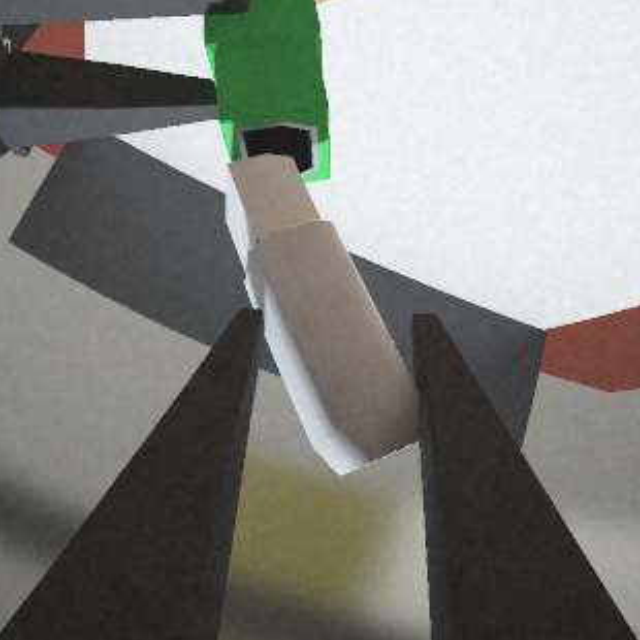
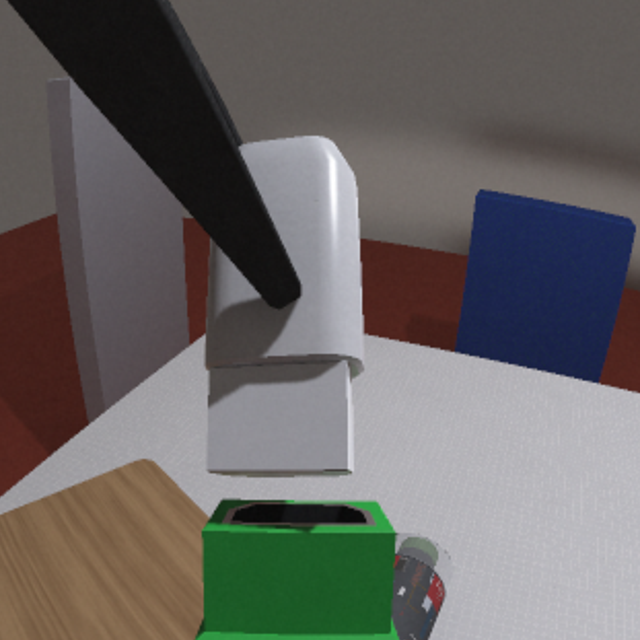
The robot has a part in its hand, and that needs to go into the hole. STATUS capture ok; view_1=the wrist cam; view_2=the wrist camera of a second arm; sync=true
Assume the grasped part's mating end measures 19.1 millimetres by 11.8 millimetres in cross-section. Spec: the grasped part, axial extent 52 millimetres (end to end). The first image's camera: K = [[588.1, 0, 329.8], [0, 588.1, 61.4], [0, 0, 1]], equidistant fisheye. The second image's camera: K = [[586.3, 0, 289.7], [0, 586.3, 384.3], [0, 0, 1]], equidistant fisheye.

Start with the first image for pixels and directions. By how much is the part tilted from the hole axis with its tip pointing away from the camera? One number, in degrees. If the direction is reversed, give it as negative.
1
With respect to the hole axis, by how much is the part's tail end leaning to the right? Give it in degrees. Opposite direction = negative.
13
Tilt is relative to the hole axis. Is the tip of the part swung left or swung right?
It's swung left.
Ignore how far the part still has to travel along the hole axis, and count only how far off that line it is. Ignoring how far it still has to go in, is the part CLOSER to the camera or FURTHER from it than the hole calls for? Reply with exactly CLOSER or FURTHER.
CLOSER
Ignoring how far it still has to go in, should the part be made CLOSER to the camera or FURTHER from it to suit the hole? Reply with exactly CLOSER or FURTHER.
FURTHER
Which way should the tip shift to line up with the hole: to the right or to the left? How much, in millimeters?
5.0 mm right
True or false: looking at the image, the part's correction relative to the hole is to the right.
True
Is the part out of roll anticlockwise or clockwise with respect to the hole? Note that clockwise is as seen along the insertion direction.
clockwise
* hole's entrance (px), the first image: [280, 154]
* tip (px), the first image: [257, 184]
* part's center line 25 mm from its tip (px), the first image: [310, 309]
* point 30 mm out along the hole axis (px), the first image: [305, 307]
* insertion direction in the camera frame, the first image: [-0.18, -0.75, 0.63]
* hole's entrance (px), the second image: [299, 513]
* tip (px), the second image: [284, 474]
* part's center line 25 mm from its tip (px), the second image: [285, 306]
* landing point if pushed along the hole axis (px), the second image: [284, 521]
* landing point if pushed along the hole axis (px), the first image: [253, 152]
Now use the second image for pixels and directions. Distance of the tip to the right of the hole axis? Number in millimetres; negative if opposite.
-2.2
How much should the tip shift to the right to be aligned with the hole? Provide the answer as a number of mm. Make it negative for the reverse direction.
2.2
